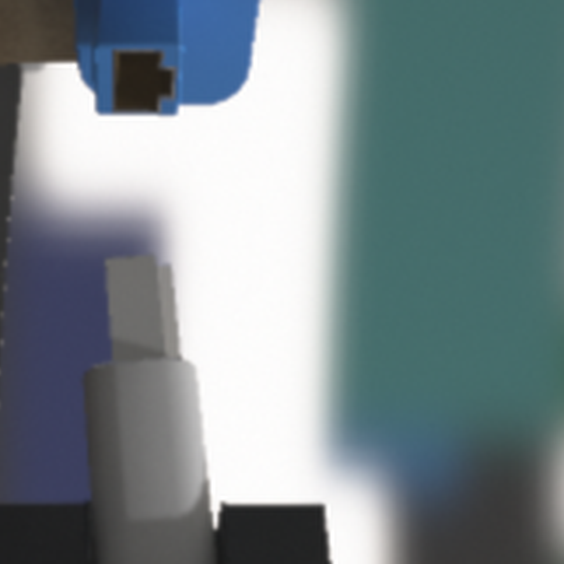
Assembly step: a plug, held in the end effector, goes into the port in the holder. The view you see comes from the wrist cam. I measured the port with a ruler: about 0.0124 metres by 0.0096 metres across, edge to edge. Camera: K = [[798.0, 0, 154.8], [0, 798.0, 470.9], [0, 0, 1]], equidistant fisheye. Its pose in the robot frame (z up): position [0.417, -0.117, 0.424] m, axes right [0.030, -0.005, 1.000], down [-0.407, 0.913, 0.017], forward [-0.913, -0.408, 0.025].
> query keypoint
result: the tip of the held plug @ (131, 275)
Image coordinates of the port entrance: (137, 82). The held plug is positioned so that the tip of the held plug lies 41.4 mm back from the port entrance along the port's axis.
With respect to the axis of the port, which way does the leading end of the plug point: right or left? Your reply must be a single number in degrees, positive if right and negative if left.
-6
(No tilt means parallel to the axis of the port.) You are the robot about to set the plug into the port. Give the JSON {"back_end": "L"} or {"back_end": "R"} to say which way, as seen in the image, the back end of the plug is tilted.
{"back_end": "R"}
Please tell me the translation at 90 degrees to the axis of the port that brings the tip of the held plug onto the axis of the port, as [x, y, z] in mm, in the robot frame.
[3.7, -0.2, 0.0]
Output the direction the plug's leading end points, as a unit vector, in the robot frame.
[0.19, -0.98, -0.10]
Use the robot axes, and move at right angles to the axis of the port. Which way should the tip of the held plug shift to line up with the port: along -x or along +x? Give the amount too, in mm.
+x, 3.7 mm
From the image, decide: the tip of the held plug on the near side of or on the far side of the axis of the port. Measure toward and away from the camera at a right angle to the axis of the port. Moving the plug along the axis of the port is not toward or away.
far side
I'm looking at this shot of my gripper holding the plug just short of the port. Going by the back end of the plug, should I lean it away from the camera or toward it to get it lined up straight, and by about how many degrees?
Toward the camera, 15°
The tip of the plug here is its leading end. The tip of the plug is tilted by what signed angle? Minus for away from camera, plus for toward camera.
+15°
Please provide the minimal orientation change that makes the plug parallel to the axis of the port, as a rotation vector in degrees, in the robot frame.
[-6, 0, -15]
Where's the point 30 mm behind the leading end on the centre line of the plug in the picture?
(149, 489)
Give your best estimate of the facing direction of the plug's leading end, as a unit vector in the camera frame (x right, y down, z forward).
[-0.09, -0.97, 0.22]
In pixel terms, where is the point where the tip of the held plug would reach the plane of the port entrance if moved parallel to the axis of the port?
(136, 99)
